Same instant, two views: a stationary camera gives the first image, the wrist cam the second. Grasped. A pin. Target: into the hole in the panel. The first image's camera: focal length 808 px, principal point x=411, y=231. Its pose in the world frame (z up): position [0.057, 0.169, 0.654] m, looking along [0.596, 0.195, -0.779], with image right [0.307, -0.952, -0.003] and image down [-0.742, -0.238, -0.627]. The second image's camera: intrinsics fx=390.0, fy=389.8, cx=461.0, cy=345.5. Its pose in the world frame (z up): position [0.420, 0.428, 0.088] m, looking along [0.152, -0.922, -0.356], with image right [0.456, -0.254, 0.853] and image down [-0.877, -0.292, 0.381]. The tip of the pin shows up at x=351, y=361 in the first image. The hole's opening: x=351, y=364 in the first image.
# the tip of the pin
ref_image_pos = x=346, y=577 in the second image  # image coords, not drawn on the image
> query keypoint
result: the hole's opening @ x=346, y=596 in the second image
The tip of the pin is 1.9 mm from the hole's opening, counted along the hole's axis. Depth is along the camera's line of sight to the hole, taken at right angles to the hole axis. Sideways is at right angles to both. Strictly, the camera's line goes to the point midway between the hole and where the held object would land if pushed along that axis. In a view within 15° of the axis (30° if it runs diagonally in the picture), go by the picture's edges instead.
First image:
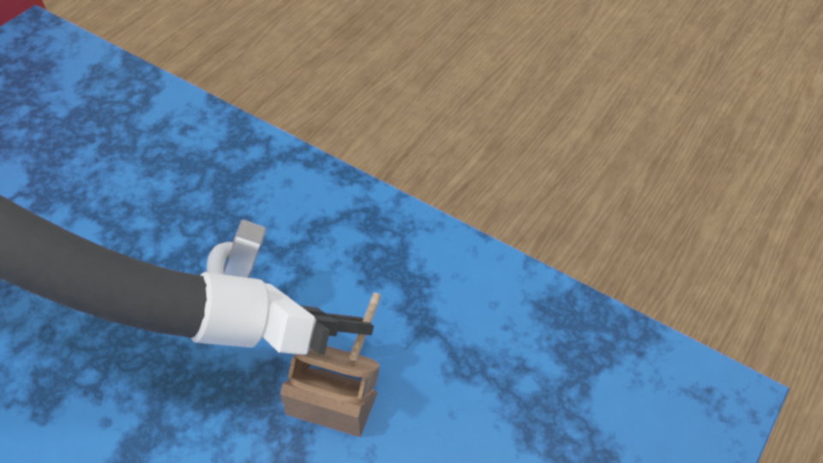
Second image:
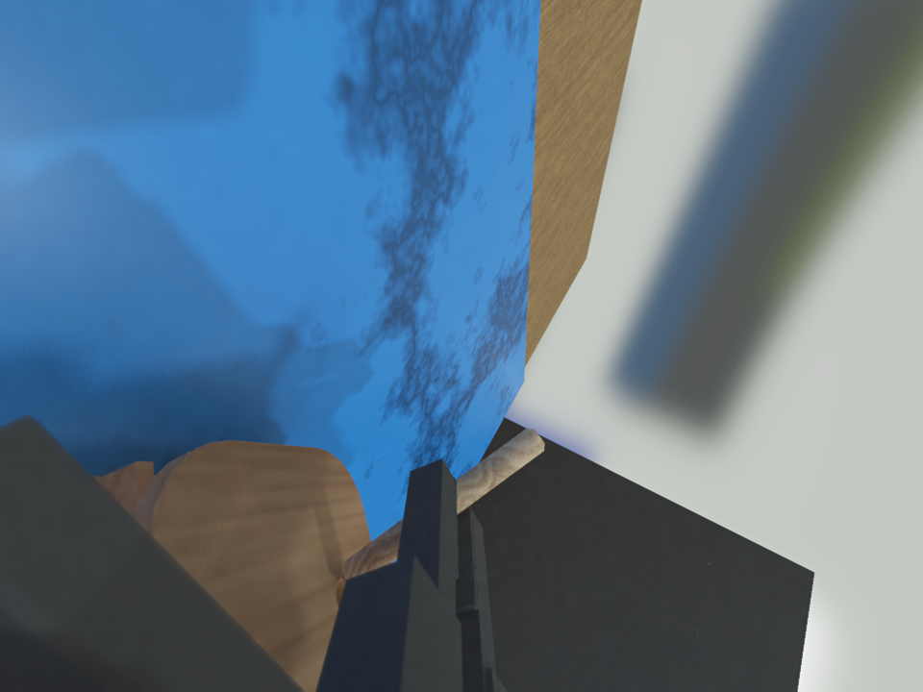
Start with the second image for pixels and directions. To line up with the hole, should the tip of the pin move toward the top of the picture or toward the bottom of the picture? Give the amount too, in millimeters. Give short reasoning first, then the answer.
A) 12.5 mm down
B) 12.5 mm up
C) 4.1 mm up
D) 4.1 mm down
Tip at x=346, y=577, hole at x=346, y=596
Gap along the axis ≈ 1.9 mm
Pushed straight in, it lands at x=340, y=579
Its miss has a component of 17.9 px toward the top of the picture
Scale that way ≈ 4.37 px/mm
Offset = 17.9 / 4.37 = 4.1 mm
Answer: D

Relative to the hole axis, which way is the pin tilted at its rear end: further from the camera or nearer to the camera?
further
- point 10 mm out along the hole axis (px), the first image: x=353, y=353
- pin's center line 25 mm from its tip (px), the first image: x=362, y=333
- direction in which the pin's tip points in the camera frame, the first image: [-0.35, 0.92, -0.16]
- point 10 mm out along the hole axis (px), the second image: x=380, y=583
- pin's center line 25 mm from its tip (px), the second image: x=426, y=519
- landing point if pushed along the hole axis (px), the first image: x=351, y=363
